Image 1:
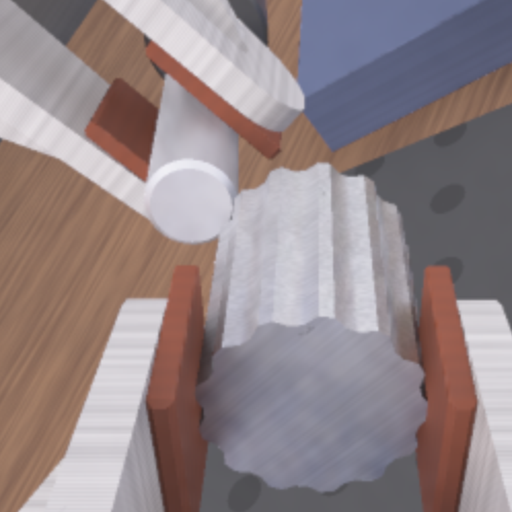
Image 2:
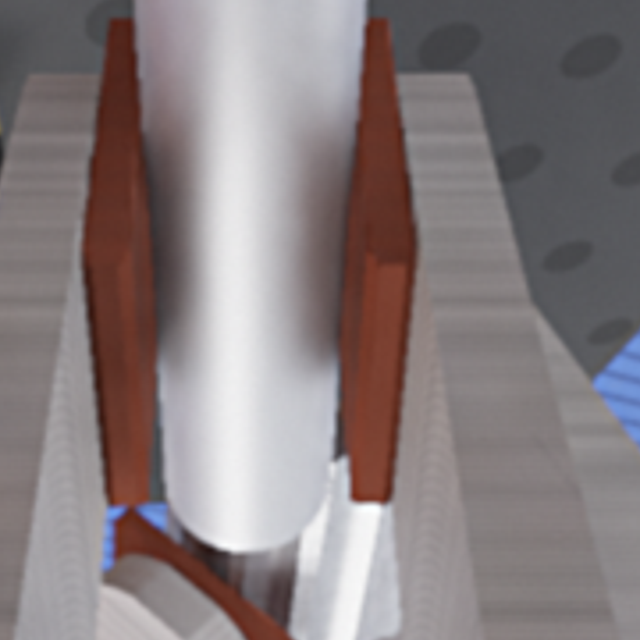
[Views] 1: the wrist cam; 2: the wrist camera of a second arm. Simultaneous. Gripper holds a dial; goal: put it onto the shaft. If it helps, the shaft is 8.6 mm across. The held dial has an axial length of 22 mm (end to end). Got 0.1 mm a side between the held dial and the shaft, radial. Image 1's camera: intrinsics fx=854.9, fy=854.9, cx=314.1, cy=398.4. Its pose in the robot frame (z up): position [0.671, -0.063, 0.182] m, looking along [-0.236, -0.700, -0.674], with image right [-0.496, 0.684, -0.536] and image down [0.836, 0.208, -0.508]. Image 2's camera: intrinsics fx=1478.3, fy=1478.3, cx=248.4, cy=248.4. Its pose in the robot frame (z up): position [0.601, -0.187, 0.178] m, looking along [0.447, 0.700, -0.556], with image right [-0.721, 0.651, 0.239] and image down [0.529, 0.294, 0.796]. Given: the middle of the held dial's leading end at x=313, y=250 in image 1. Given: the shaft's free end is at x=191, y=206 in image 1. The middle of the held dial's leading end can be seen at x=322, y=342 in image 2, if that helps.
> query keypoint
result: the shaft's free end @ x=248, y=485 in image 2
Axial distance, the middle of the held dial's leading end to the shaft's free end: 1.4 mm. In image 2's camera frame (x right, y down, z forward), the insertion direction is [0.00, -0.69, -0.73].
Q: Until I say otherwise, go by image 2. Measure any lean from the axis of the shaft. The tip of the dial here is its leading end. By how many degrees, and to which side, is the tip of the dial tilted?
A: 3° to the right

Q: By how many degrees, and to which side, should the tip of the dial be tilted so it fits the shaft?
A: 3° to the left

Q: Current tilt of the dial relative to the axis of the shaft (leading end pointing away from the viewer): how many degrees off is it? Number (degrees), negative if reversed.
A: 2

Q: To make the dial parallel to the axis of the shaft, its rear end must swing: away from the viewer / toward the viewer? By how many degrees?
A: 2° away

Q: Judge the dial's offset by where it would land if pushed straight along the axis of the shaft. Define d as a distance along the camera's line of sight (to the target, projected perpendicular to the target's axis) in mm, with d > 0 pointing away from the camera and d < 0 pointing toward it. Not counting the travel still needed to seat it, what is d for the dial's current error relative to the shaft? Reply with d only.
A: 11
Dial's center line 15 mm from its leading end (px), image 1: x=312, y=349
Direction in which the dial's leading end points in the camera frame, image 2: [0.06, -0.71, -0.70]
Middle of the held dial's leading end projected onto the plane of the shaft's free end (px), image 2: x=323, y=327
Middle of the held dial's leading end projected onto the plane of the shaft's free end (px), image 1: x=312, y=242

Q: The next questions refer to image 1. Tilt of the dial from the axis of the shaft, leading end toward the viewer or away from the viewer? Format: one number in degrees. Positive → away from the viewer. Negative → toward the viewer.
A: -1
